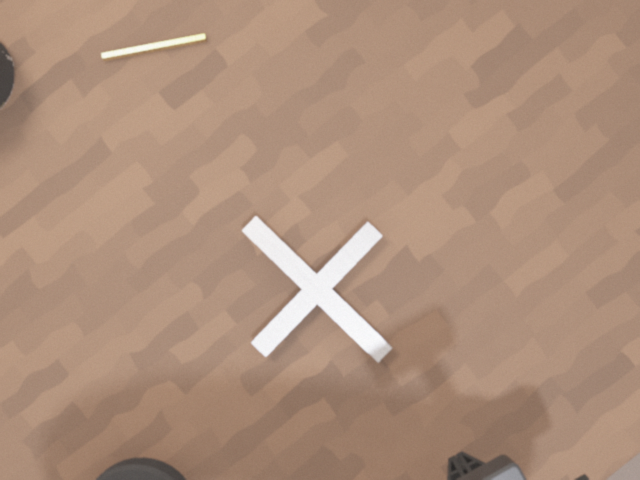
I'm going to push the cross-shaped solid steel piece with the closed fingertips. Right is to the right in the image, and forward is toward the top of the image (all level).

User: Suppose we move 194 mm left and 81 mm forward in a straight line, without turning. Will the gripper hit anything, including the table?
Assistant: No.
